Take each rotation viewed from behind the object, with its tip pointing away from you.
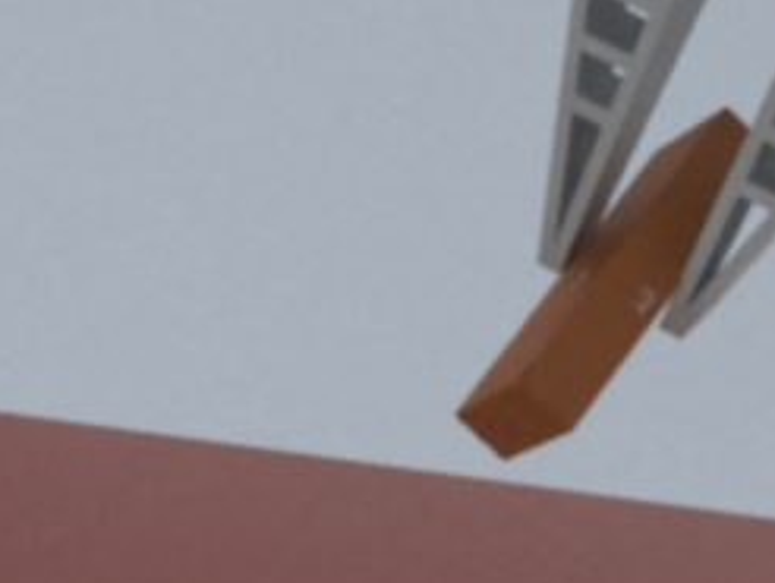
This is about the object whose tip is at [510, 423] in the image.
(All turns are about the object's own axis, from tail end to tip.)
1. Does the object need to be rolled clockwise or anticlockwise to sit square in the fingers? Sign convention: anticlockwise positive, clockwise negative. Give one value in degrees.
-27.4
